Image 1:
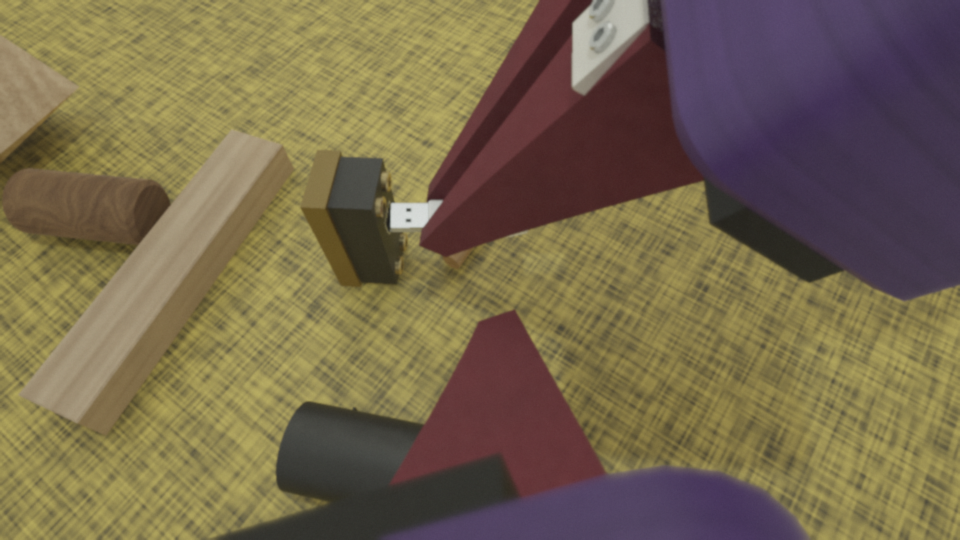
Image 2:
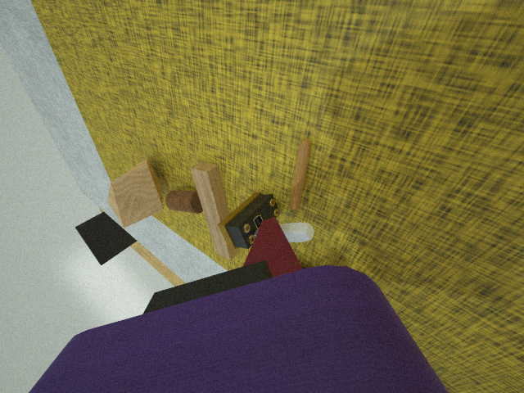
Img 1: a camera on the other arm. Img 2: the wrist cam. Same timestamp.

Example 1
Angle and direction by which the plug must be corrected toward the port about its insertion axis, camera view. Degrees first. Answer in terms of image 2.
14° clockwise
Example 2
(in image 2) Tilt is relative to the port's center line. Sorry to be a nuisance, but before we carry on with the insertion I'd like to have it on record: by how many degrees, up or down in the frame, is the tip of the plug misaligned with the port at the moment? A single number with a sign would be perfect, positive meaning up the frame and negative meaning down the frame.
-8°
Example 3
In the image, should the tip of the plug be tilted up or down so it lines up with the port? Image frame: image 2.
up
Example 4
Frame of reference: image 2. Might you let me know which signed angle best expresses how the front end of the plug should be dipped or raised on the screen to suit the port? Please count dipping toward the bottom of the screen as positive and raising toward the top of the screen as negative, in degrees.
-8°
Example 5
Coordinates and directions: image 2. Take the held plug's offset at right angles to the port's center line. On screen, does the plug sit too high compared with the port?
No
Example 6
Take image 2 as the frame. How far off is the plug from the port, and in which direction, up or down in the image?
10 mm down
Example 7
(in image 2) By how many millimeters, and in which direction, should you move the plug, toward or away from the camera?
3 mm away from the camera
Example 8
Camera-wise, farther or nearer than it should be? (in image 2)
Nearer
